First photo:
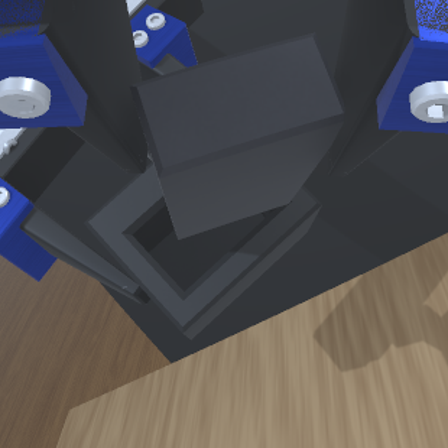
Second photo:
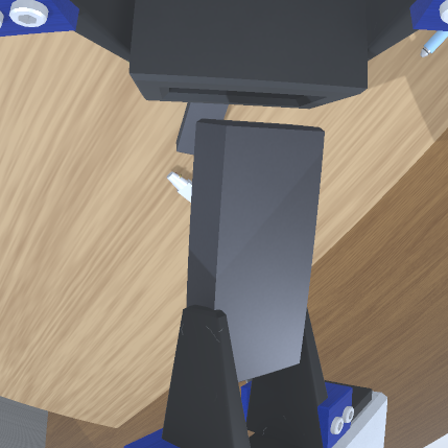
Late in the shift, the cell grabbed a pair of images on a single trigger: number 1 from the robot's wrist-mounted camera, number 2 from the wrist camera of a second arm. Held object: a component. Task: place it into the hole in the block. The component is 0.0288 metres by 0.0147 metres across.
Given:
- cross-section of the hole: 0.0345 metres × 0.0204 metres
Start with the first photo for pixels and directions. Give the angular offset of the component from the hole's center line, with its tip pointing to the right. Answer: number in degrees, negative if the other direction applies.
-2
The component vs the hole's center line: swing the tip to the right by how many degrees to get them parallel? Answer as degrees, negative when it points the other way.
2
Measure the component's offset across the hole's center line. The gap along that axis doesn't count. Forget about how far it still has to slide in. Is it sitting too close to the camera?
No
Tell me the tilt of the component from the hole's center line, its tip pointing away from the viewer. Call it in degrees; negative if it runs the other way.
5
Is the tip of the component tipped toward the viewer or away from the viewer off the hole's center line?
away
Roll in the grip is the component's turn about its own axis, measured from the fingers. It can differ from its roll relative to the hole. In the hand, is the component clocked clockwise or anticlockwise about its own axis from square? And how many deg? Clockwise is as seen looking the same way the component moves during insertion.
20 degrees anticlockwise
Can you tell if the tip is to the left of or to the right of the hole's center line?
right
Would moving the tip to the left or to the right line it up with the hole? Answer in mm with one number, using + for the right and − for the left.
-5
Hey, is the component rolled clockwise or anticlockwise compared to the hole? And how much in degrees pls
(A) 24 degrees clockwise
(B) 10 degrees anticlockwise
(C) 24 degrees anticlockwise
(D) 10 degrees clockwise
A
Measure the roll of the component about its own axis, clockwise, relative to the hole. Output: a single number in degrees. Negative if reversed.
24
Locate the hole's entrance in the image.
(206, 216)
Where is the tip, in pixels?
(224, 194)
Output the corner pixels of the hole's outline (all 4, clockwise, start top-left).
(130, 233), (229, 146), (282, 200), (183, 291)
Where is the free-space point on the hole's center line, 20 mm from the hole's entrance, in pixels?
(203, 194)
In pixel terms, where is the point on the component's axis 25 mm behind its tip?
(228, 170)
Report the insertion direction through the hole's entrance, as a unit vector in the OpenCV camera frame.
[-0.03, 0.16, 0.99]
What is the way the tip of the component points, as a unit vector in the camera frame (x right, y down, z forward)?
[-0.07, 0.07, 1.00]
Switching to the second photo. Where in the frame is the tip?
(262, 122)
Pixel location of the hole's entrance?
(238, 97)
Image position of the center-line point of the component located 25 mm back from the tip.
(254, 221)
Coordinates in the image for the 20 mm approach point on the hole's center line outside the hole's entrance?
(235, 179)
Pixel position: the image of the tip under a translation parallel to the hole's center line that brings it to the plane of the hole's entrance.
(262, 99)
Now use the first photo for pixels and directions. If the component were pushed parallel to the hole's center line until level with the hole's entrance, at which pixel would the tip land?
(224, 200)
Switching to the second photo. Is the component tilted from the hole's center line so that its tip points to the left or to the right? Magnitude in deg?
2 degrees right
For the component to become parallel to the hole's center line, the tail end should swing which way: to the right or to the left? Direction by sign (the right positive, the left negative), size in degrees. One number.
2
